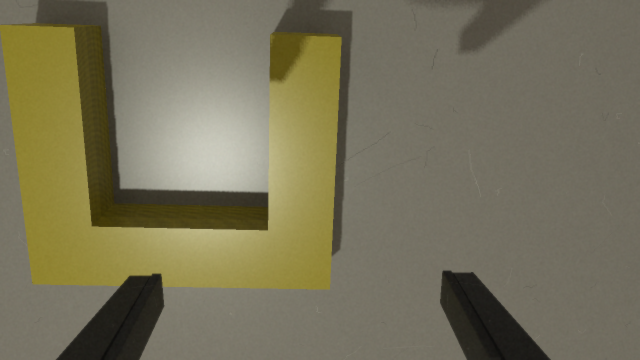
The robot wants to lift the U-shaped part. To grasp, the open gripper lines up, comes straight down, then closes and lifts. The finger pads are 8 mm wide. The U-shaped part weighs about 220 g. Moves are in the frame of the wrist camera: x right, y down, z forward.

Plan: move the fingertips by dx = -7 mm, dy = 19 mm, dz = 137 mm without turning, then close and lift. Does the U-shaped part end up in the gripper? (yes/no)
no
